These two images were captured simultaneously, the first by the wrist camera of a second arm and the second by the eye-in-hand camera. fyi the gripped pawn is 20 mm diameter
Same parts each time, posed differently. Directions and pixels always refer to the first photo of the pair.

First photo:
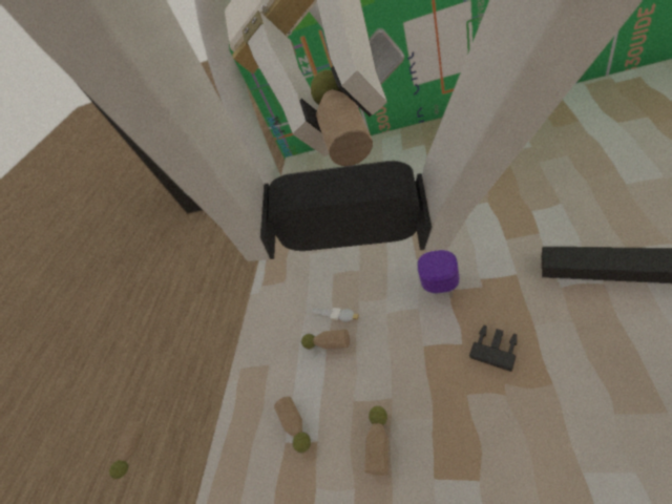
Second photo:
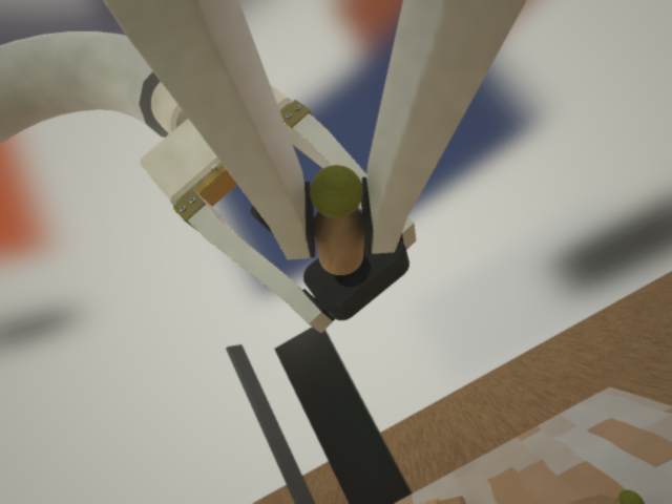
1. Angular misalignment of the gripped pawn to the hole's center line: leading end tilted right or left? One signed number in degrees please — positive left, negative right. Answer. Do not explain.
-11.5
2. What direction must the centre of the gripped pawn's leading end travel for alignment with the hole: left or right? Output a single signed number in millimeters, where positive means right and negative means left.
-1.9
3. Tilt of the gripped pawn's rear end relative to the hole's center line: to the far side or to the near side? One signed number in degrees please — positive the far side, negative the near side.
8.0
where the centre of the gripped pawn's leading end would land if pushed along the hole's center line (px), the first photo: (355, 199)
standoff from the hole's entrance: 25.6 mm

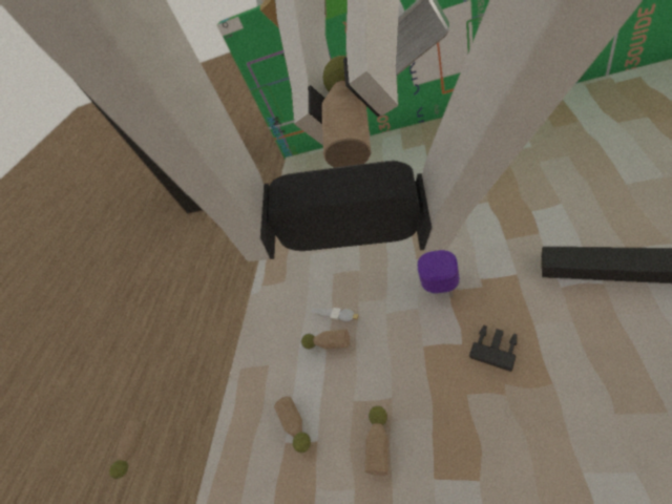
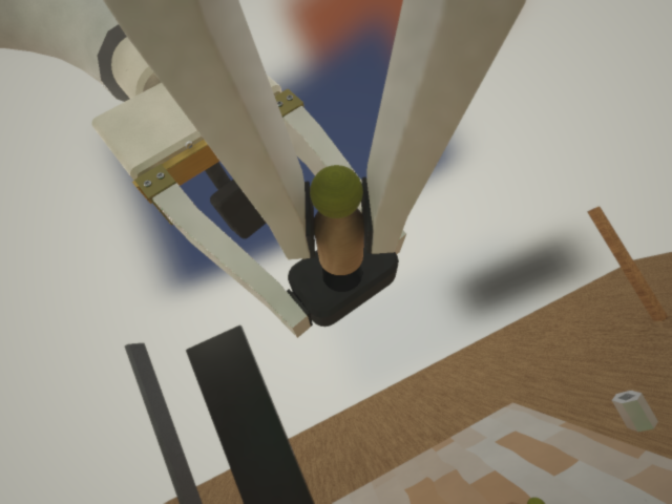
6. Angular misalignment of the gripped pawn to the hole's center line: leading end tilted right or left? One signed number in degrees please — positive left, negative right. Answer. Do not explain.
0.0
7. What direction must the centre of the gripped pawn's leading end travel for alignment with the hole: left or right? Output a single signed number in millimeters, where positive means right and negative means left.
0.0
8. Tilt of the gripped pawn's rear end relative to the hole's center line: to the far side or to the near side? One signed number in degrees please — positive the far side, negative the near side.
0.0
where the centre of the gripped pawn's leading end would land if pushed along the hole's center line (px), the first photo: (350, 192)
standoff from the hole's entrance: 18.6 mm

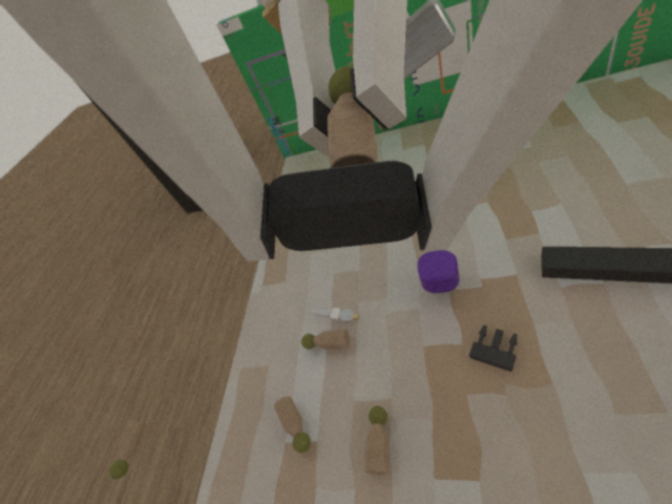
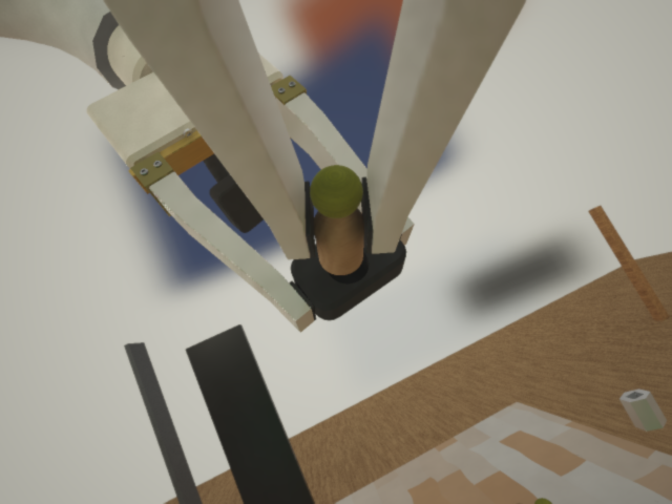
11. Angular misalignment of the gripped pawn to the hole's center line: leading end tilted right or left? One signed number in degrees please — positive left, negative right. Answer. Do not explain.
0.0
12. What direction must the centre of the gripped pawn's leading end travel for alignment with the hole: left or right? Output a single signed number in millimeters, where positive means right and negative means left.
-2.4
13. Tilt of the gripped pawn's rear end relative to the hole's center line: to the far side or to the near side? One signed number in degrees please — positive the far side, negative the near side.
0.0
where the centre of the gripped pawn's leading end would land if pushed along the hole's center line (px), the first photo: (356, 190)
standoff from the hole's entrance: 9.4 mm
